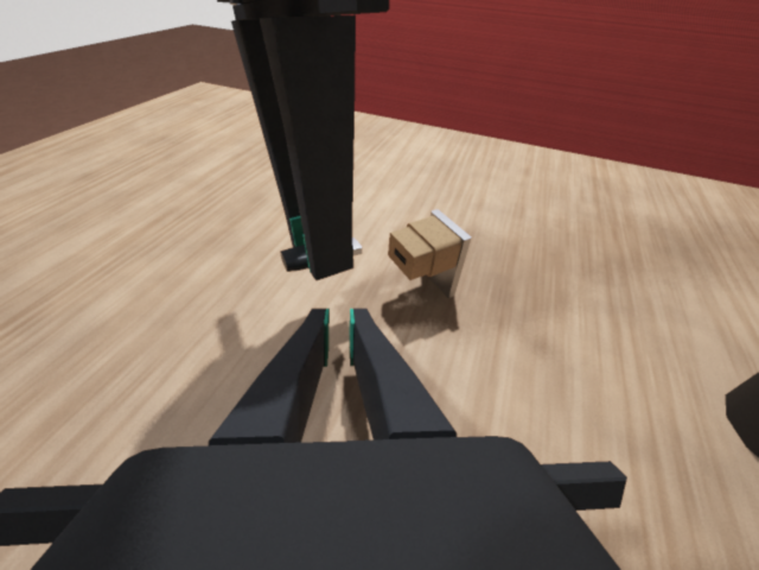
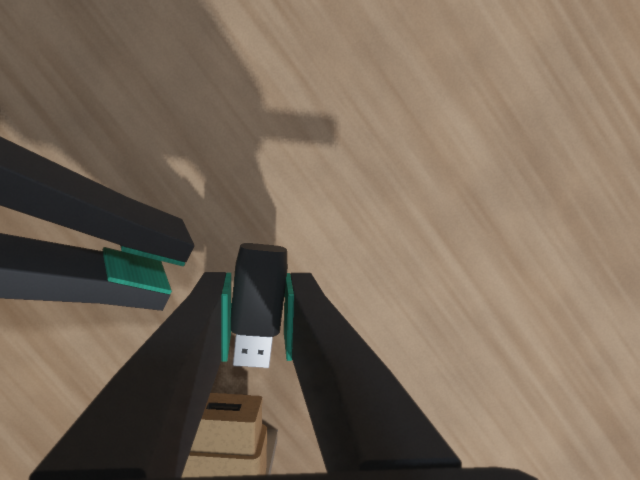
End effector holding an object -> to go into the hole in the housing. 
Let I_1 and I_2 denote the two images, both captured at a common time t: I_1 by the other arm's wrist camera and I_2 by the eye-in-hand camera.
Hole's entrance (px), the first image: (400, 256)
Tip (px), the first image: (358, 245)
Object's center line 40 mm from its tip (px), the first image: (285, 260)
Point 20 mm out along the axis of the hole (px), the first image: (369, 267)
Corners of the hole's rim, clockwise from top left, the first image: (394, 247), (406, 259), (405, 265), (394, 253)
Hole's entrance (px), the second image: (224, 406)
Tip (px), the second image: (251, 363)
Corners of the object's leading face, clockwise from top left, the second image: (233, 359), (268, 361), (269, 368), (232, 365)
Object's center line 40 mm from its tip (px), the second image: (263, 251)
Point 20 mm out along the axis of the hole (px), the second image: (224, 355)
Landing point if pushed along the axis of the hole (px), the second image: (250, 420)
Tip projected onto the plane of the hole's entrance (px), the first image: (391, 235)

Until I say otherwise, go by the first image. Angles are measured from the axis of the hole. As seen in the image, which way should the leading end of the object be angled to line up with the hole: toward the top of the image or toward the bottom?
top

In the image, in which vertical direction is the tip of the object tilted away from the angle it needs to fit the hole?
Down

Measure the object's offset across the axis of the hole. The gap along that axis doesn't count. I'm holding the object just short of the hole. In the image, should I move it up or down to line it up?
down

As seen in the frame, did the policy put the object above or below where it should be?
Above

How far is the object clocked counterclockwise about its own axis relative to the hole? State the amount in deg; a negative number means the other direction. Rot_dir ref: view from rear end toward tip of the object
+9

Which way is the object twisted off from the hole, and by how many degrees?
Counterclockwise, 9°

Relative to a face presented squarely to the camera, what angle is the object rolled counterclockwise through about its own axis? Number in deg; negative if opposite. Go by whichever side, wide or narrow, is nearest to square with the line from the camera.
-31

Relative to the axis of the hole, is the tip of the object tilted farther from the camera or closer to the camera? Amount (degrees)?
Closer, 2 deg

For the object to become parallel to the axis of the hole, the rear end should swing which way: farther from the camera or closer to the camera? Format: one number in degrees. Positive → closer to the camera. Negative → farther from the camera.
+2

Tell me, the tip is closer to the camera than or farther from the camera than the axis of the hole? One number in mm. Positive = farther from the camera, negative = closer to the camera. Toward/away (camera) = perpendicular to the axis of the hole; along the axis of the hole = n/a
+3

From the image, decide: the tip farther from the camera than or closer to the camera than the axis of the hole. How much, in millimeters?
Farther, 3 mm
